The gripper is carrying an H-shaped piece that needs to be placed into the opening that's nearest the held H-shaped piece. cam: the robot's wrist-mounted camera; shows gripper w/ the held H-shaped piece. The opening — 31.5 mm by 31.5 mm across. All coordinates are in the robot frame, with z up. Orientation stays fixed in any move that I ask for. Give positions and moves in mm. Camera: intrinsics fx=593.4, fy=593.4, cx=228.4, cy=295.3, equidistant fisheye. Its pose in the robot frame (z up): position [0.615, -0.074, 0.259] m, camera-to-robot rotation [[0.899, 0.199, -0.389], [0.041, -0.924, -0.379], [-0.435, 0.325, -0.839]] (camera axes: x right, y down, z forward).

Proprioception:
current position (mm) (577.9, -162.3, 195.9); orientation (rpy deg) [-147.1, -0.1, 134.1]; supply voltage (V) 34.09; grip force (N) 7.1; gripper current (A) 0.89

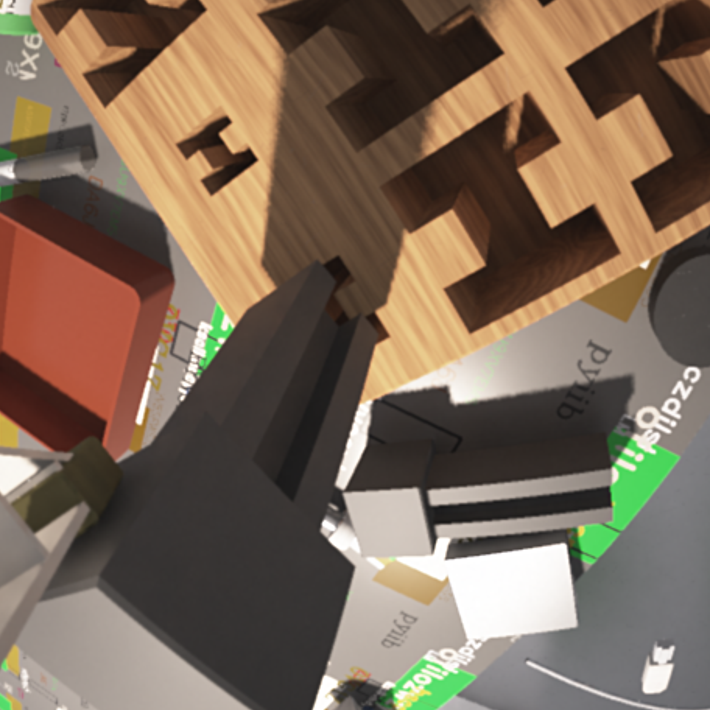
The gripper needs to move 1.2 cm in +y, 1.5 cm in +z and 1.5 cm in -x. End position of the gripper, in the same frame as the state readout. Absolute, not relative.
(562.9, -150.3, 210.9)

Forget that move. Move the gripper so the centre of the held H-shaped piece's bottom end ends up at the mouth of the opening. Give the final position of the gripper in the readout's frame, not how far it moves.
(580.1, -164.3, 186.2)
